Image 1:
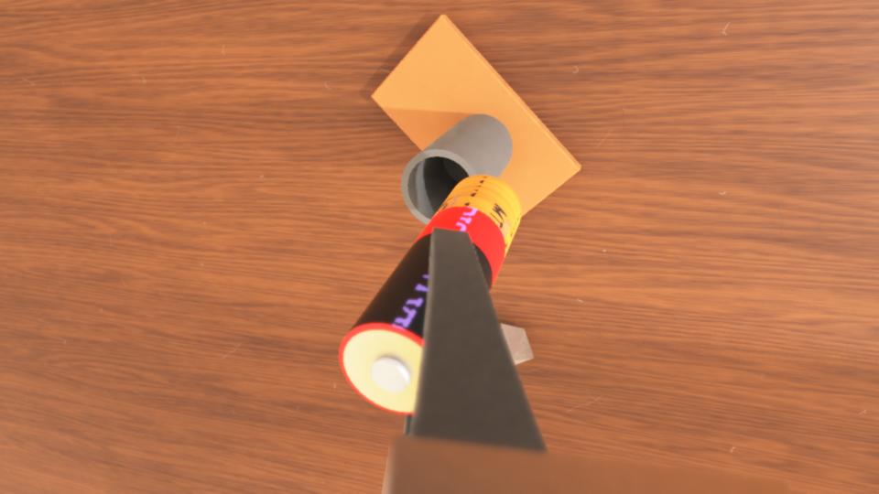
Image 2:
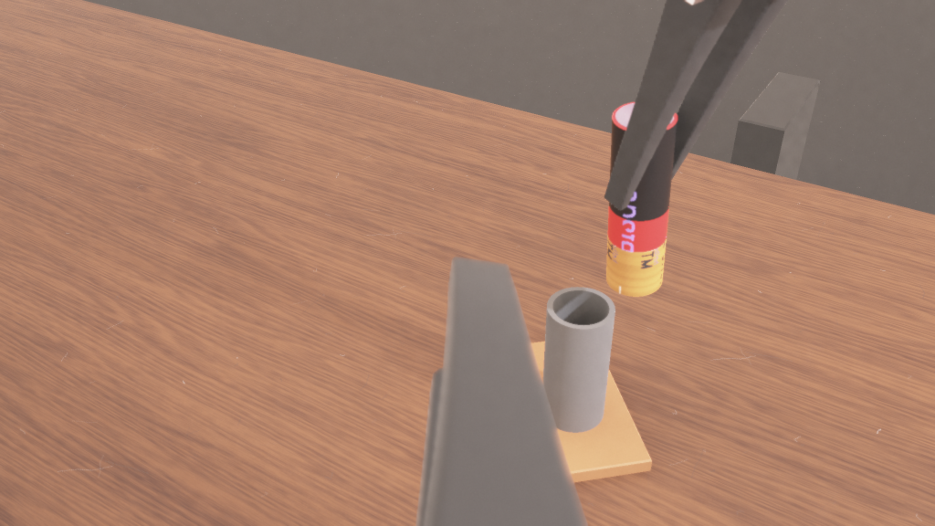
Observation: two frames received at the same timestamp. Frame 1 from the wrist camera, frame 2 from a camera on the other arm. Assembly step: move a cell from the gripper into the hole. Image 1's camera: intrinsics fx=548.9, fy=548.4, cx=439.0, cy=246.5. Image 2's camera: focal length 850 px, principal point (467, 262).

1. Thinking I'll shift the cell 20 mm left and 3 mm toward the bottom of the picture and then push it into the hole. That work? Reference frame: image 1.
Not yet. Tilt the cell's tail end 5° toward the top of the picture, pivoting on its leading end. Then make that move, and push it straight in.
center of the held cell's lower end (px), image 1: (485, 208)
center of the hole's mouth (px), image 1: (440, 190)
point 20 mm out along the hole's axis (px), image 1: (420, 211)
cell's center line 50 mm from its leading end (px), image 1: (427, 309)
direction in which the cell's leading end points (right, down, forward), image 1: [0.31, -0.48, 0.82]
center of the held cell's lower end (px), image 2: (634, 279)
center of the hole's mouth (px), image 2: (580, 307)
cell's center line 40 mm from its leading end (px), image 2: (639, 191)
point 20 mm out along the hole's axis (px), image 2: (584, 266)
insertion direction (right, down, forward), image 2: [0.01, 0.82, 0.58]
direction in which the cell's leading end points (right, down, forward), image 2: [0.07, 0.78, 0.62]
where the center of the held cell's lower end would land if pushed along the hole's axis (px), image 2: (628, 320)
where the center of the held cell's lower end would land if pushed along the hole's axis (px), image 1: (499, 186)
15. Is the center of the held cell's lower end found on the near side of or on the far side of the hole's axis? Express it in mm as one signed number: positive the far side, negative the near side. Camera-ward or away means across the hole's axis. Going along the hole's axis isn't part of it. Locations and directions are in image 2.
-5
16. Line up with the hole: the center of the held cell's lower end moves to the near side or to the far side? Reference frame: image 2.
far side
